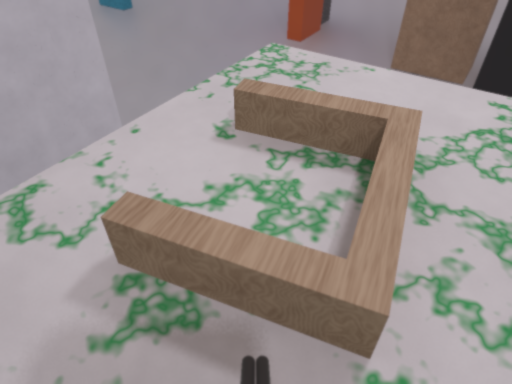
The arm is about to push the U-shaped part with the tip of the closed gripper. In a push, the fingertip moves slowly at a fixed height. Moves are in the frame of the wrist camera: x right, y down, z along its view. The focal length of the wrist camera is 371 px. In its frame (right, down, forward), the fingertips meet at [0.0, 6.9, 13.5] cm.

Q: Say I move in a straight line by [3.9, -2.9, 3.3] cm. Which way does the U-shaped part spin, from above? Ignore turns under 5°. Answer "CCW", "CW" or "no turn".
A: CCW
